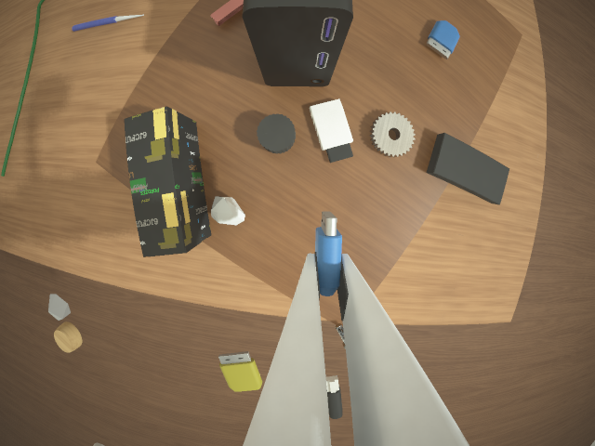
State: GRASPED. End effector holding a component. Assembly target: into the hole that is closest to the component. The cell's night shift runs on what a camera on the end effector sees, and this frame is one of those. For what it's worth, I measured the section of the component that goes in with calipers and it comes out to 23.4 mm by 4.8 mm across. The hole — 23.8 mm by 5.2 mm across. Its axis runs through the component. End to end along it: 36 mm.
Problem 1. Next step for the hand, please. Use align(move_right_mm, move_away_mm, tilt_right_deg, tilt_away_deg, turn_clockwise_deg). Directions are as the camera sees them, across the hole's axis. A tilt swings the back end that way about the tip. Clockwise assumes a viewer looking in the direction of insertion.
align(0.0, 0.1, 0, 0, 0)
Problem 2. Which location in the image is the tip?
[328, 214]
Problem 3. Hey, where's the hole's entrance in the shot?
[328, 30]
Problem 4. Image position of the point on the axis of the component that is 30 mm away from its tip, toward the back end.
[326, 277]
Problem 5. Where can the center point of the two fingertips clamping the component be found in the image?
[326, 265]
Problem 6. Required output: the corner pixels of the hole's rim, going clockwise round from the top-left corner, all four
[325, 17], [337, 18], [331, 40], [321, 40]
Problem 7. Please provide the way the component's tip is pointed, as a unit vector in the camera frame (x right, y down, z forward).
[0.01, -0.99, -0.16]
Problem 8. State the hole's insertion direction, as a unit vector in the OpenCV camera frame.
[0.01, -0.99, -0.16]
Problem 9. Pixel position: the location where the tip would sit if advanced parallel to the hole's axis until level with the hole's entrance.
[328, 30]
